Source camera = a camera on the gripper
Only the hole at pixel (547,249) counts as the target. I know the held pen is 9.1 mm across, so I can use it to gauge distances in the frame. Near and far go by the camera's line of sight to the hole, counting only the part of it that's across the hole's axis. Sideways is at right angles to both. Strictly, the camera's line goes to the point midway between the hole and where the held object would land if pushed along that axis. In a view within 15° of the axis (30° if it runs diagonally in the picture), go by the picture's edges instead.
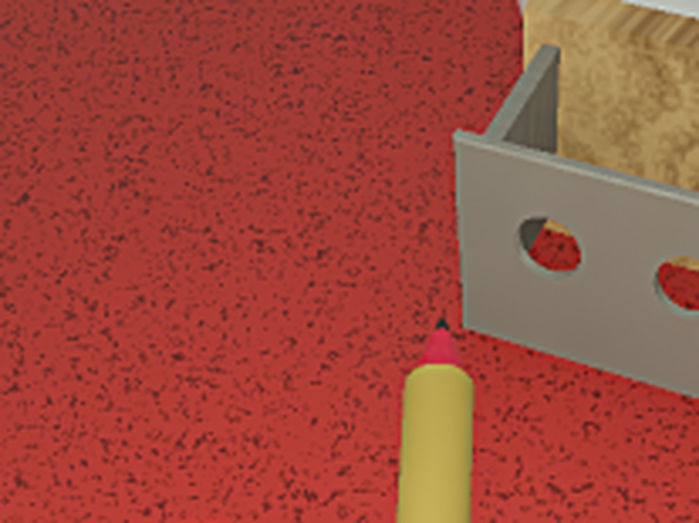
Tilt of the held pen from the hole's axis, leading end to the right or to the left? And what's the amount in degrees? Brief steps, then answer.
Leading end at [442, 319]
30 mm back along its center line: [434, 508]
If it were straight, that would be at [340, 487]
The difference has a component of 90.5 px to the right
At about 8.19 px/mm, that's 90.5 / 8.19 = 11.1 mm
Its rear end leans asin(11.1 / 30) = 22° that way, so its leading end points to the left
So: 22 degrees left
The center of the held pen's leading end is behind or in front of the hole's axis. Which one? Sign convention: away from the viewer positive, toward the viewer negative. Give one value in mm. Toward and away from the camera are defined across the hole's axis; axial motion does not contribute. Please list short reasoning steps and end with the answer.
Leading end at [442, 319], hole at [547, 249]
Gap along the axis ≈ 29.5 mm
Pushed straight in, it lands at [529, 175]
Its miss has a component of 49.2 px toward the viewer
Scale that way ≈ 5.43 px/mm
Offset = 49.2 / 5.43 = 9.1 mm
So: -9.1
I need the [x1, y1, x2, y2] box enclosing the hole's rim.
[515, 217, 580, 279]
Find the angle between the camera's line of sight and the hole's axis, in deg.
45
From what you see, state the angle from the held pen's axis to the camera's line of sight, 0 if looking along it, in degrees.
46
